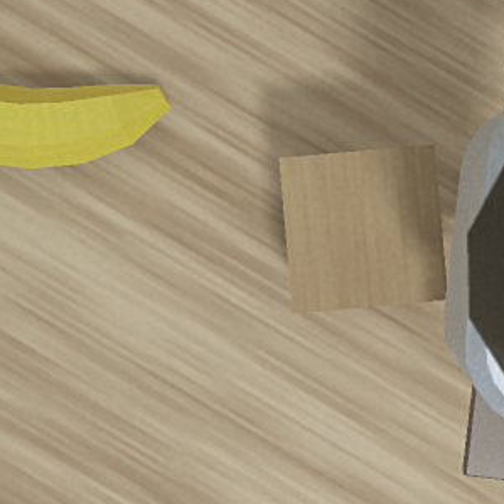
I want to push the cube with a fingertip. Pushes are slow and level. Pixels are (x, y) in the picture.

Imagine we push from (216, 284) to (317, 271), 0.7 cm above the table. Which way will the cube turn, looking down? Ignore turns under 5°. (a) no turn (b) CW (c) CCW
c
